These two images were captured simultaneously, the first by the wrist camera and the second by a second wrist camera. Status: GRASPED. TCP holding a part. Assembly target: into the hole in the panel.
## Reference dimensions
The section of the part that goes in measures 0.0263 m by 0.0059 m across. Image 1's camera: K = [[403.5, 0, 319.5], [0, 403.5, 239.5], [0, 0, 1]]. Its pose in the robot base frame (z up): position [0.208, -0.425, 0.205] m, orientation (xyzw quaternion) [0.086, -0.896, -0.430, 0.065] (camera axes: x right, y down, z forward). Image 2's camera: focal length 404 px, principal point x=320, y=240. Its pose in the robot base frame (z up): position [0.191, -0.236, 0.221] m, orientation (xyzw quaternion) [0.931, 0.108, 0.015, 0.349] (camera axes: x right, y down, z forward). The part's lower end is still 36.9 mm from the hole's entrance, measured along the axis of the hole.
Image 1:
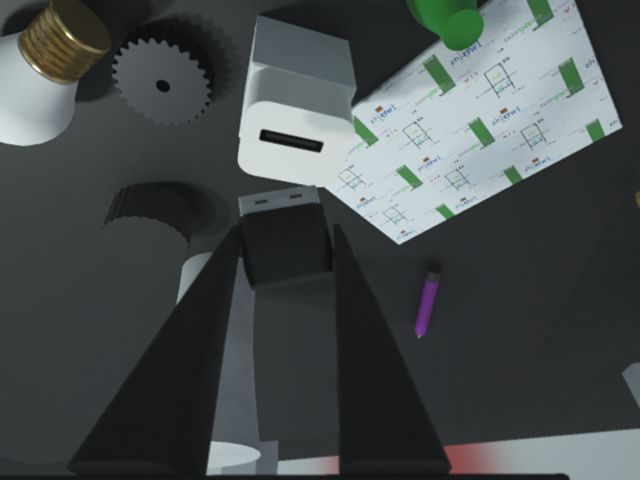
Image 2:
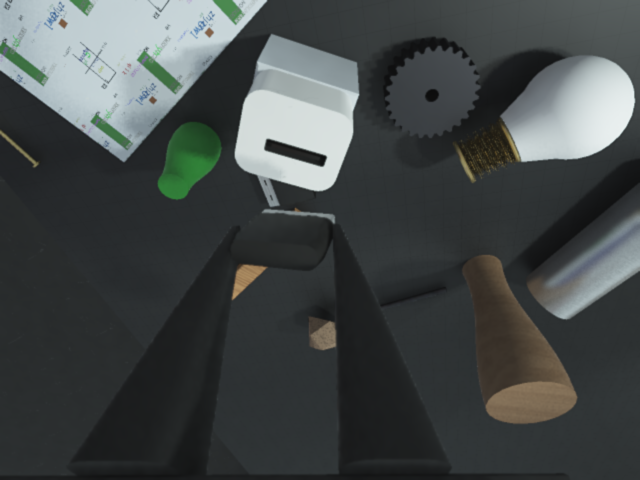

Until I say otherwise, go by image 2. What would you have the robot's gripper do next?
Swing the part's tail end 11.3 degrees to the right and 15.9 degrees away from the viewer, pivoting on its leading end. Turn it 18.1 degrees clockwise, as seen from its tail end. Move the part 5.4 mm to the left and 5.6 mm toward the viewer. Then guide it straight in.
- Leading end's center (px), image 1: x=277, y=194
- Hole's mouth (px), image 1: x=291, y=141
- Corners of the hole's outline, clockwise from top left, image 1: x=260, y=128, x=324, y=142, x=320, y=153, x=258, y=140
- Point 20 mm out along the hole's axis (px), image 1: x=291, y=174
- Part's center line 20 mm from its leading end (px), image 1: x=287, y=248
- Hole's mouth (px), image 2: x=295, y=153
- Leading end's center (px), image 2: x=298, y=219
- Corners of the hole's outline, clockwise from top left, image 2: x=266, y=137, x=328, y=155, x=323, y=167, x=263, y=150
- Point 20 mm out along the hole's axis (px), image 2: x=290, y=178
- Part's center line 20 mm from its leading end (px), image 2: x=283, y=240
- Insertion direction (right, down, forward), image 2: [0.05, -0.65, 0.76]
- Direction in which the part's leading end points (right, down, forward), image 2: [0.19, -0.39, 0.90]
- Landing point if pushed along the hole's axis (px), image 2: x=306, y=166
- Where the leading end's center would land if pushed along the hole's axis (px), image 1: x=279, y=128
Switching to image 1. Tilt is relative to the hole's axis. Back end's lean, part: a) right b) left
a
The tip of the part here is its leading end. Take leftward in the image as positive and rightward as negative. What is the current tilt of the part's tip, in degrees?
9.7°
